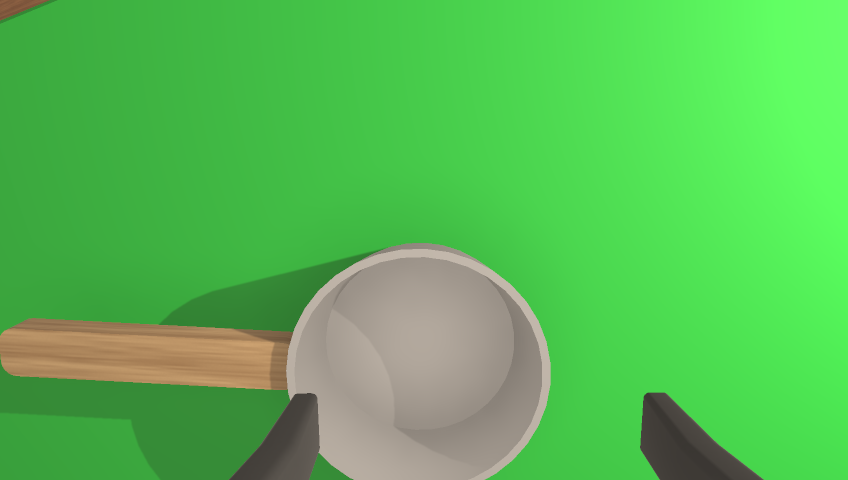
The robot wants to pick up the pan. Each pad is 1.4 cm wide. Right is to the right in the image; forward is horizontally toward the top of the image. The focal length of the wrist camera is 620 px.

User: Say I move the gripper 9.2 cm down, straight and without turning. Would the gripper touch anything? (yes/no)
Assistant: no

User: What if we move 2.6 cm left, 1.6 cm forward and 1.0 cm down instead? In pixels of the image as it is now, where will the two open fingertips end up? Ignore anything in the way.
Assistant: [212, 337] and [519, 336]
